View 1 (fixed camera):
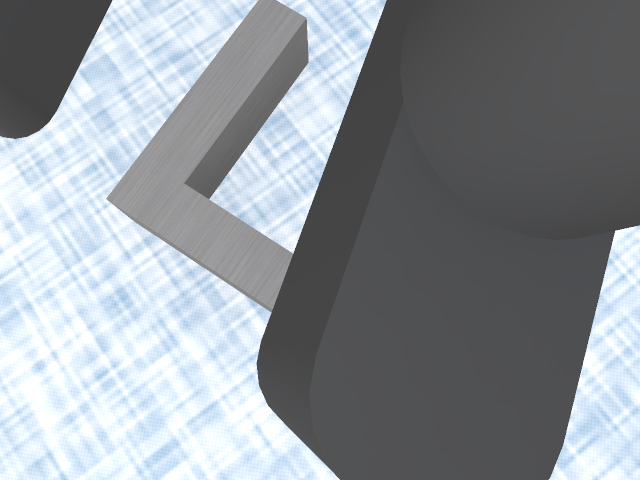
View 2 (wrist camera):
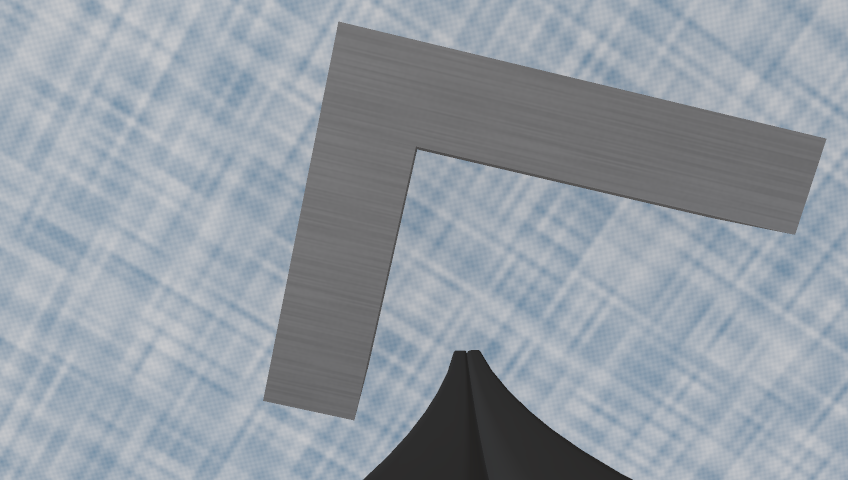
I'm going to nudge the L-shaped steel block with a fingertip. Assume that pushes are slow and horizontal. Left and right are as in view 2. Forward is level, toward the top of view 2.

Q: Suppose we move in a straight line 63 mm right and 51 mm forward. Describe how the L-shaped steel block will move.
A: It slides, and turns counterclockwise by about 15° (seen from above).
